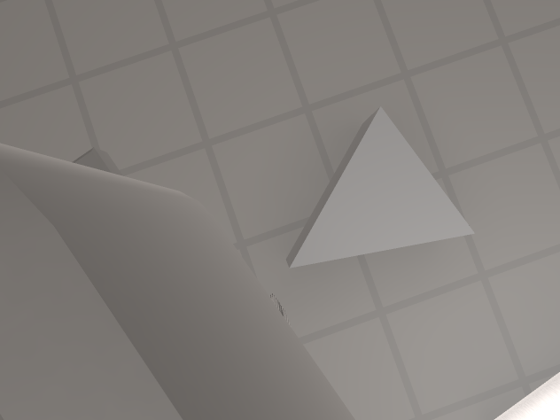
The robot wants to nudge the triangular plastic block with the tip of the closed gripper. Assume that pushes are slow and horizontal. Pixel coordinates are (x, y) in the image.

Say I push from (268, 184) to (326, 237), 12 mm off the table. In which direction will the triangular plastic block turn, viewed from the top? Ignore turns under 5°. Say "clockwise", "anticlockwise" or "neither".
anticlockwise
